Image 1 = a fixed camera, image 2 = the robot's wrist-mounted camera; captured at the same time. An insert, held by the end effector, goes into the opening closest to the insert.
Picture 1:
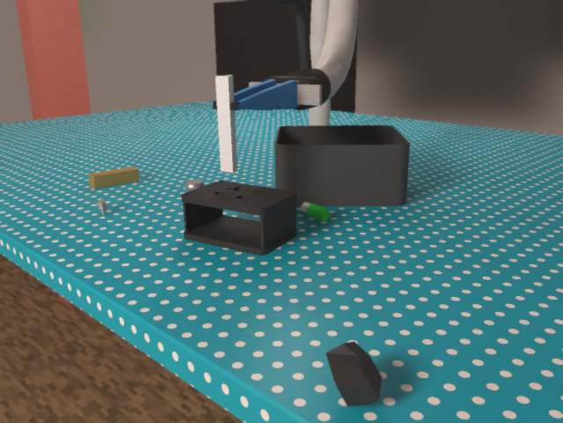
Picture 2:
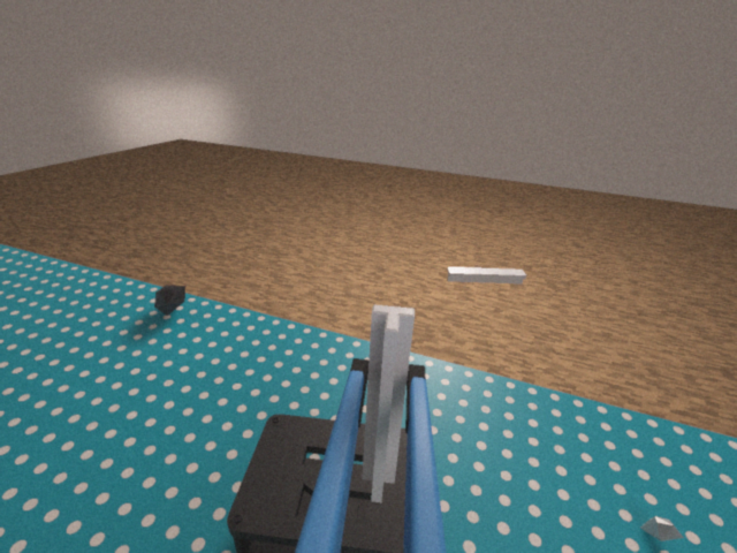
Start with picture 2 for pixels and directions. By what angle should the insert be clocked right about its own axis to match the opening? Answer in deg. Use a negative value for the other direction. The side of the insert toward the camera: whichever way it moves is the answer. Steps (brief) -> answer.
Across its leading end, its midline runs from (362, 485) to (392, 488)
Matched to the opening, that would run from (362, 485) to (392, 488)
So it's rolled about 0°
Answer: 0

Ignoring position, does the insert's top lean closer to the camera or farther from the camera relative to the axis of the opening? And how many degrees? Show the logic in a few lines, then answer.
Leading end at (377, 486)
50 mm back along its center line: (384, 412)
If it were straight, that would be at (384, 414)
The difference has a component of 2.1 px farther from the camera
At about 1.89 px/mm, that's 2.1 / 1.89 = 1.1 mm
Its top leans asin(1.1 / 50) = 1° that way, so its leading end points closer to the camera
Answer: 1° farther

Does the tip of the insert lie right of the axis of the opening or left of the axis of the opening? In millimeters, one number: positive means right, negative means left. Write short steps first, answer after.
Leading end at (377, 486), opening at (363, 507)
Gap along the axis ≈ 18.4 mm
Pushed straight in, it lands at (375, 508)
Its miss has a component of 12.7 px right
Scale that way ≈ 1.98 px/mm
Offset = 12.7 / 1.98 = 6.4 mm
Answer: 6.4
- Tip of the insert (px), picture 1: (231, 170)
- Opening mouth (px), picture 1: (236, 188)
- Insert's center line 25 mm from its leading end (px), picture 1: (230, 147)
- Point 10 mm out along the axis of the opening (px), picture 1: (236, 179)
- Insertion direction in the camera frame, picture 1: [0.01, 0.95, 0.30]
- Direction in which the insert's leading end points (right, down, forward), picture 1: [0.02, 0.95, 0.32]
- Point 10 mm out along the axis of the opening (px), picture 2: (363, 495)
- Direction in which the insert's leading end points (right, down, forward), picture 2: [-0.04, 0.88, 0.47]
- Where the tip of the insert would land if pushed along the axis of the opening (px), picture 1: (231, 187)
